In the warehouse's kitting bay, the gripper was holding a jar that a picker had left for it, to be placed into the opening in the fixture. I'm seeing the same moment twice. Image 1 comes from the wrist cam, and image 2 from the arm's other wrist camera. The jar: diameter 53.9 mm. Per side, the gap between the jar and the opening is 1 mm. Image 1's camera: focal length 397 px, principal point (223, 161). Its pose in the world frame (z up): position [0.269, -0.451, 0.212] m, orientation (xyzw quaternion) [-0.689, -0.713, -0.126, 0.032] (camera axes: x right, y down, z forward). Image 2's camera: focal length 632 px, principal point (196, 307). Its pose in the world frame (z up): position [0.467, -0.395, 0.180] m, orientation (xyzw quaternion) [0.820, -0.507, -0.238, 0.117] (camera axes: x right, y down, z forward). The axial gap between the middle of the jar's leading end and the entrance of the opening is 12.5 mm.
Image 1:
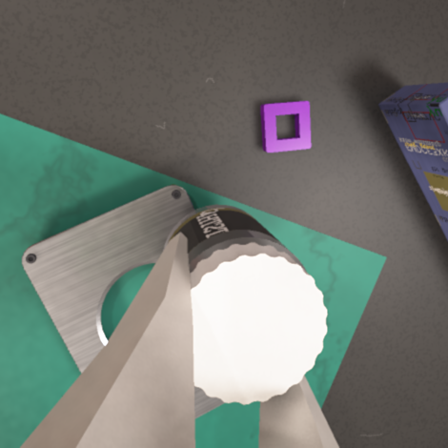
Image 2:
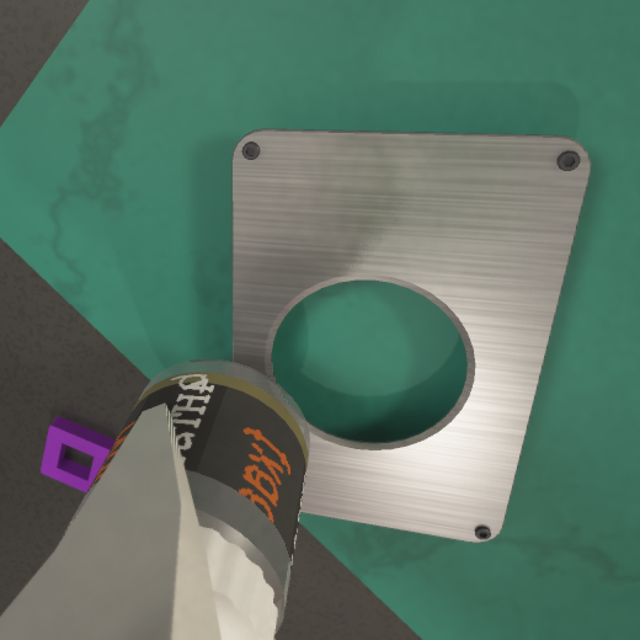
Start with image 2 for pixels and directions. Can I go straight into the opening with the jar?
No. Tilt the jar's rear end 2 degrees toward the viewer, pivoting on its leading end. Shift the jar 0.0364 m to the right and 0.0266 m toward the viewer. Then push it straight in.

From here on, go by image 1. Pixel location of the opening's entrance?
(155, 314)

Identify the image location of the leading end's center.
(216, 256)

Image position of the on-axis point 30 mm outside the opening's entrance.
(159, 347)

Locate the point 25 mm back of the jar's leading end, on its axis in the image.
(226, 276)

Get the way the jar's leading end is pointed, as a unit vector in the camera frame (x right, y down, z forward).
[-0.19, -0.10, 0.98]

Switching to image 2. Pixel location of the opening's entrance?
(365, 368)

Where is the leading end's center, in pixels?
(222, 429)

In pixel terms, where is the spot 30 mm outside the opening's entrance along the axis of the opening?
(359, 429)

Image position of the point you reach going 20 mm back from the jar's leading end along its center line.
(206, 474)

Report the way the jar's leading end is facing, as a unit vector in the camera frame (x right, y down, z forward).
[0.25, -0.47, 0.84]

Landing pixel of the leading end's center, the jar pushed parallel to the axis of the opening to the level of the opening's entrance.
(231, 406)

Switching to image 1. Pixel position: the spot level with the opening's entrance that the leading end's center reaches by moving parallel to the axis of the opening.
(211, 248)
